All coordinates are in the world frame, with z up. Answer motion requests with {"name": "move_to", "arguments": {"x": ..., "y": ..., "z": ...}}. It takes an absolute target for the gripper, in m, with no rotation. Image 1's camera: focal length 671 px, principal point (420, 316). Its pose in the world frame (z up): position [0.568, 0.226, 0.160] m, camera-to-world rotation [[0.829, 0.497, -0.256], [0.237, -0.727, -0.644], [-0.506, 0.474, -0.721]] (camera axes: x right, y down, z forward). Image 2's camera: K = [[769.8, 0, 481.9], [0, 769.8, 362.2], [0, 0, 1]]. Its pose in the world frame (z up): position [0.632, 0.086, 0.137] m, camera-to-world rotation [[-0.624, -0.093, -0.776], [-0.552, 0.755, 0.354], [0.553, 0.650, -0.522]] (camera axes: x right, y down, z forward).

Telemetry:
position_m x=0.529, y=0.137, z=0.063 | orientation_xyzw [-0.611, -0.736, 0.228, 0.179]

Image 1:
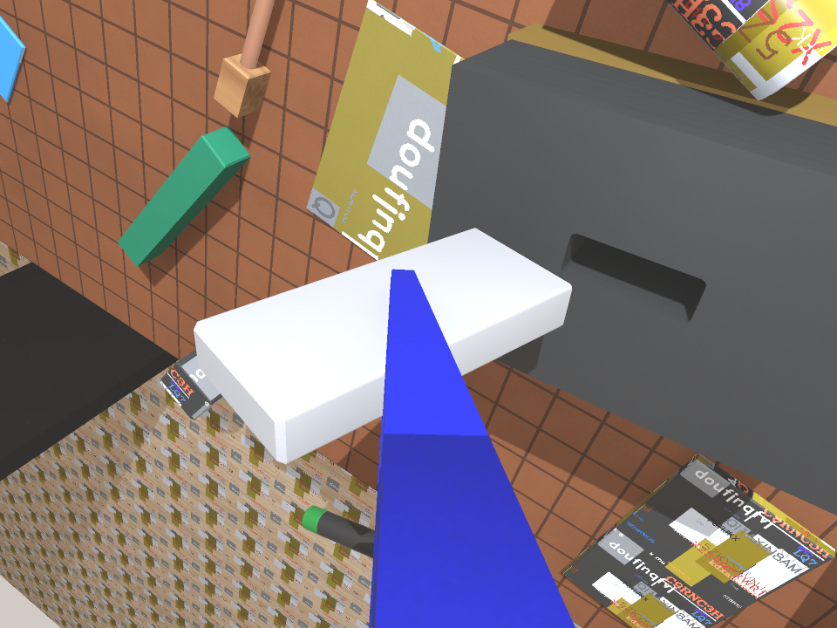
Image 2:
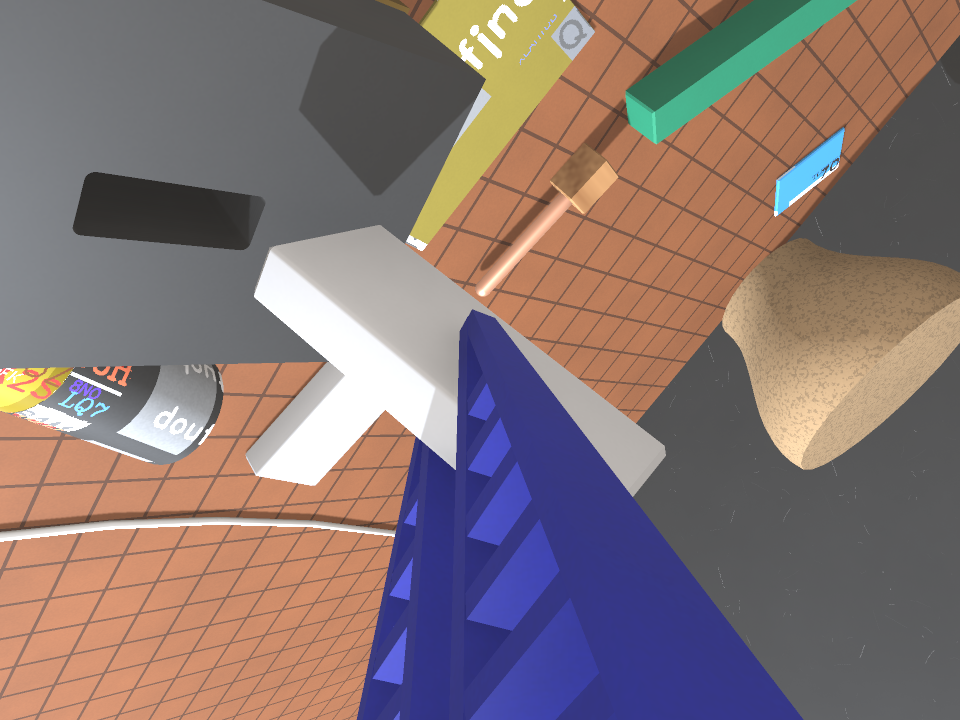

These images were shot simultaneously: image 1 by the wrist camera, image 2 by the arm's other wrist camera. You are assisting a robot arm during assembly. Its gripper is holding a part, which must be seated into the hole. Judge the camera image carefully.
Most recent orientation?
[-0.611, -0.736, 0.228, 0.179]

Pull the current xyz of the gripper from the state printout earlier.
x=0.529, y=0.137, z=0.063

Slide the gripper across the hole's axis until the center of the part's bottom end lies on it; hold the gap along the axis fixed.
{"name": "move_to", "arguments": {"x": 0.551, "y": 0.142, "z": 0.063}}
